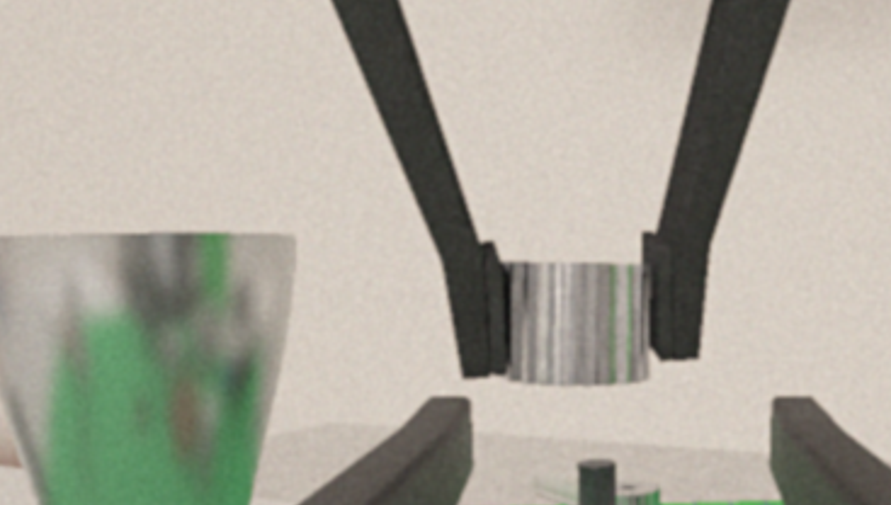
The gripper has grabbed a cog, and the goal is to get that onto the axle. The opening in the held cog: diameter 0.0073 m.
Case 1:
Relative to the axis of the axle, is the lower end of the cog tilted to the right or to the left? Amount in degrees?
2° left
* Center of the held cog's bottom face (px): (574, 378)
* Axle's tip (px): (596, 462)
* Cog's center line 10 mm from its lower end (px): (575, 319)
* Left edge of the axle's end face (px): (577, 463)
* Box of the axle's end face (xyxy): [577, 458, 615, 466]
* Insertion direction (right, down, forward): [0.03, 1.00, 0.02]
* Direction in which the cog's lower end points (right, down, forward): [-0.02, 1.00, 0.01]
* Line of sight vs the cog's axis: 84°
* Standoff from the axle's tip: 14.7 mm
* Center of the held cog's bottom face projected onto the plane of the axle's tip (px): (576, 463)
